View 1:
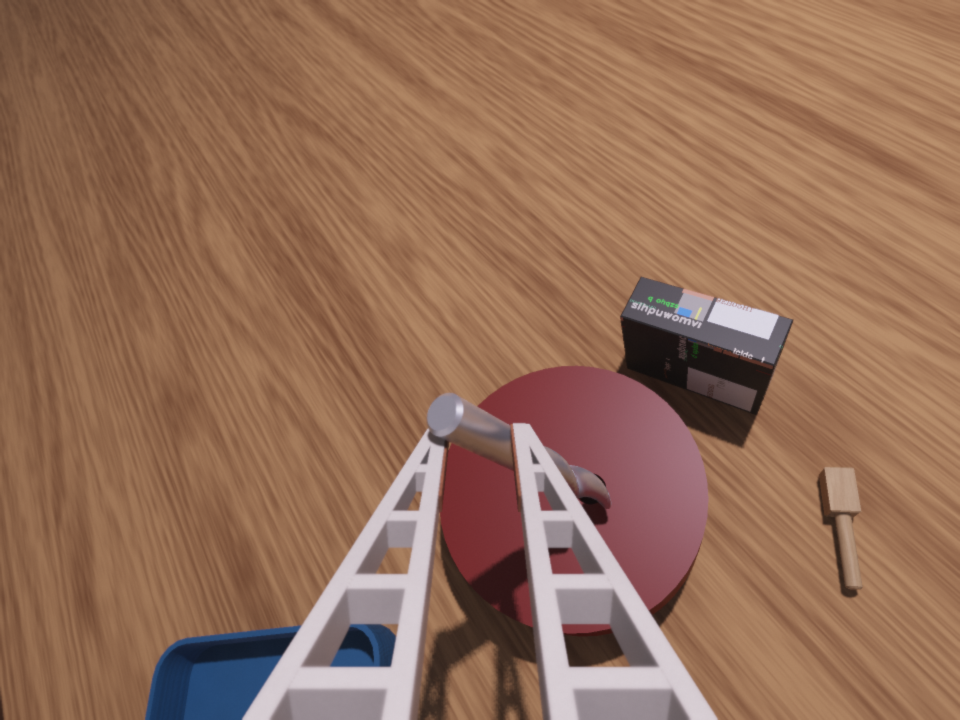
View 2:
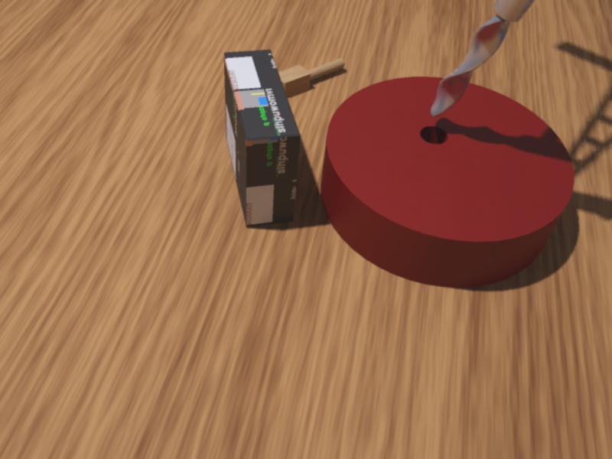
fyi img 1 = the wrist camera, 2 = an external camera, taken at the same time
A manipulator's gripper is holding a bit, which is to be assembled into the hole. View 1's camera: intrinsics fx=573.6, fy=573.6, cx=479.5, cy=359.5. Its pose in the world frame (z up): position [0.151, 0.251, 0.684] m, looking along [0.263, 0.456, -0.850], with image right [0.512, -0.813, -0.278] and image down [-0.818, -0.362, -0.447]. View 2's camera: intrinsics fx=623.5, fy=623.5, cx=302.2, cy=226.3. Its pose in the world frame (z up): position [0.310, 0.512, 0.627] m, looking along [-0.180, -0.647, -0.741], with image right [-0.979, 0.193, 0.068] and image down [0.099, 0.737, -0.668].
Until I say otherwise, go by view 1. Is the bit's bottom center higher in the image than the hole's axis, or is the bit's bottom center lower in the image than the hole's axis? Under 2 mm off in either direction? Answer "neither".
lower
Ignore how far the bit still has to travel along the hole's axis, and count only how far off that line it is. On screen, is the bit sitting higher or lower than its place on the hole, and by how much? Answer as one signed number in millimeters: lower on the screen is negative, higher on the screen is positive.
-6 mm
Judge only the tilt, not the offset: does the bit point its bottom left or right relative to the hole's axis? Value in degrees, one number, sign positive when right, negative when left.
+17
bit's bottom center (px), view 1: [602, 495]
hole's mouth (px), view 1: [590, 488]
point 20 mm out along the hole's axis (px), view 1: [584, 475]
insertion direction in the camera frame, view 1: [0.28, 0.45, 0.85]
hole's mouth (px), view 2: [433, 135]
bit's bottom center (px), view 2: [437, 108]
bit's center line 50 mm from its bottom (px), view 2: [494, 29]
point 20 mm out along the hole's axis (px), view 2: [444, 100]
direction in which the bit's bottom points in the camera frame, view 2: [-0.28, 0.47, 0.84]
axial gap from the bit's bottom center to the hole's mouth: 9 mm
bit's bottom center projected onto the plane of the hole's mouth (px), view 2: [432, 124]
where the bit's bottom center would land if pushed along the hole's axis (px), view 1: [604, 501]
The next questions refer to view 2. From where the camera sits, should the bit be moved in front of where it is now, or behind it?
in front
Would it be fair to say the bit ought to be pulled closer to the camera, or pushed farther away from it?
pulled
